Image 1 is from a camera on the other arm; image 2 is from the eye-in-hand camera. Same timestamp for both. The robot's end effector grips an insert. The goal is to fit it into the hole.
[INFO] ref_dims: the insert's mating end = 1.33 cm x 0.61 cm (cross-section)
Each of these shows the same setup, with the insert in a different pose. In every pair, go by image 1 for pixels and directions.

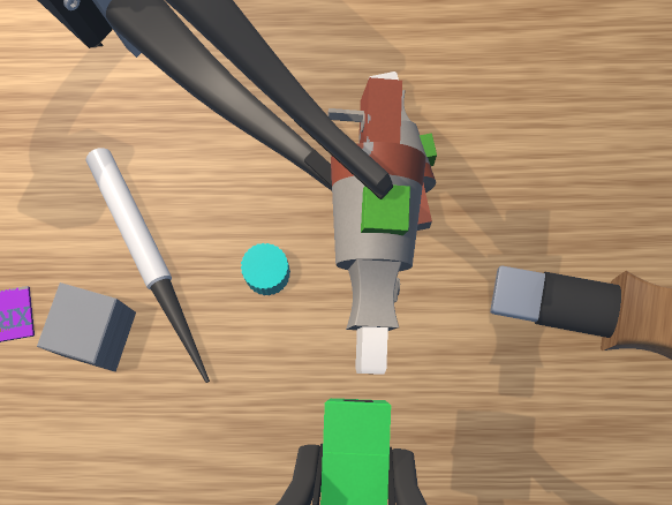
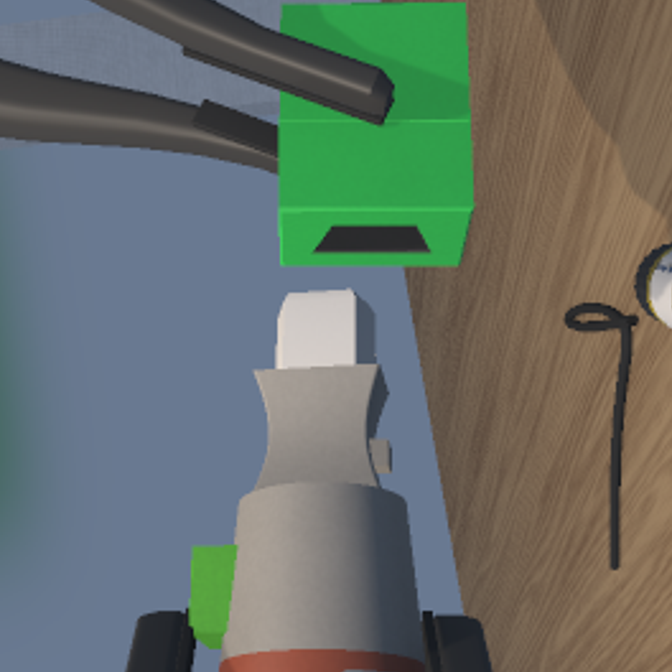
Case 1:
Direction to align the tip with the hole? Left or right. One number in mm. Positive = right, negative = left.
-2.8

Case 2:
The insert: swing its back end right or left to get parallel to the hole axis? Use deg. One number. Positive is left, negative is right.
0.0
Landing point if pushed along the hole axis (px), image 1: [368, 402]
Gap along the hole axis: 7.4 mm

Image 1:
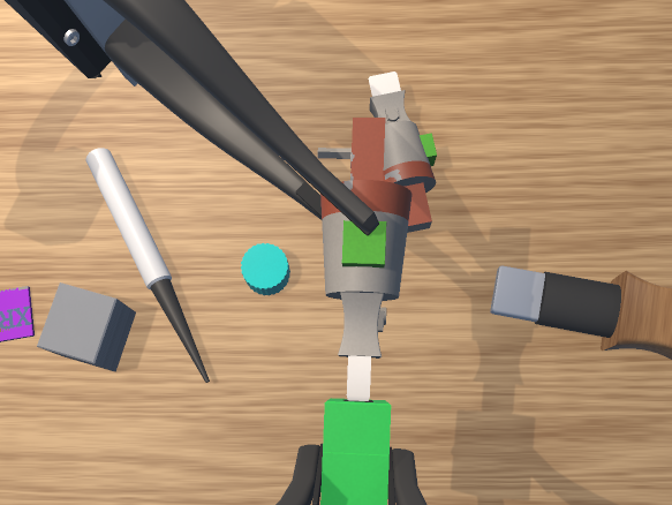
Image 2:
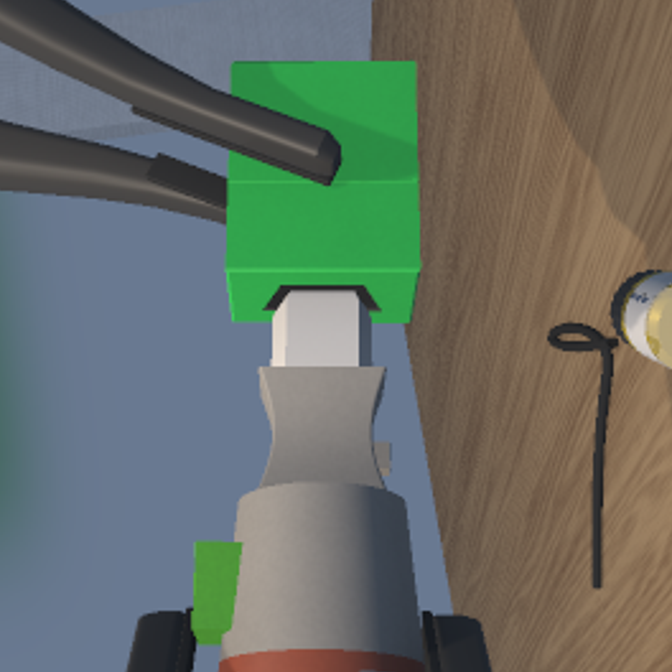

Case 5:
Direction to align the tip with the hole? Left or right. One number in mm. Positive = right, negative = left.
0.0

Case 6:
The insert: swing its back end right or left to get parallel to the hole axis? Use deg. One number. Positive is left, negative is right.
0.0
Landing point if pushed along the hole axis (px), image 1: [357, 400]
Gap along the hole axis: 0.2 mm
